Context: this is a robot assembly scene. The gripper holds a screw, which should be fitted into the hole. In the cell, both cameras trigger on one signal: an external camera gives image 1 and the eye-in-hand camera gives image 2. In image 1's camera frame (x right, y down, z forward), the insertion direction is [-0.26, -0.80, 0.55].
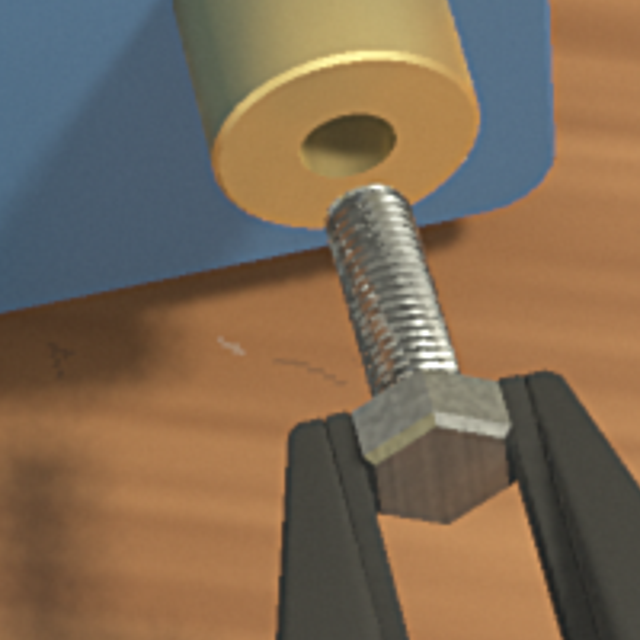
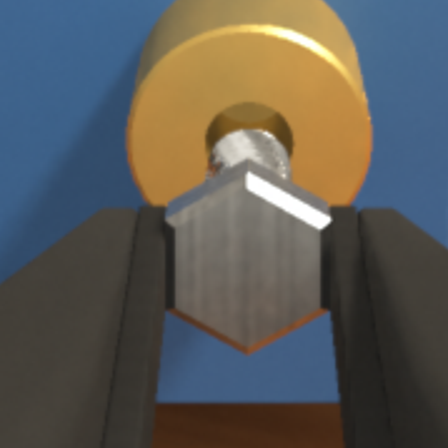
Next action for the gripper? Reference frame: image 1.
Tilt the screw's tail end 8° away from the camera, pivoting on its leading end. Move the screw 0.7 mm away from the camera. Then guide it straight in.
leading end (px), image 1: [367, 214]
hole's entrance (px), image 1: [348, 145]
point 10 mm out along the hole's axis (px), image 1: [379, 261]
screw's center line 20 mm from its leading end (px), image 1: [430, 431]
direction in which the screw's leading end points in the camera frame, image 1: [-0.25, -0.71, 0.66]
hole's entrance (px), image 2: [249, 144]
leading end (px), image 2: [248, 168]
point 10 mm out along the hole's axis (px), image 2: [249, 195]
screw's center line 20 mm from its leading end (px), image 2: [247, 249]
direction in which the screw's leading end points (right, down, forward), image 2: [0.00, -0.18, 0.98]
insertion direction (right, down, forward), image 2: [0.00, -0.32, 0.95]
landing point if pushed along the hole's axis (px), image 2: [248, 135]
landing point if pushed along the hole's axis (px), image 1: [347, 139]
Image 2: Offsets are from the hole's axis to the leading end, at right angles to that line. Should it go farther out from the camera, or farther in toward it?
Farther out from the camera, 0.7 mm.
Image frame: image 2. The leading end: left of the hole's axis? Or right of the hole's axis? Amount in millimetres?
0.0 mm
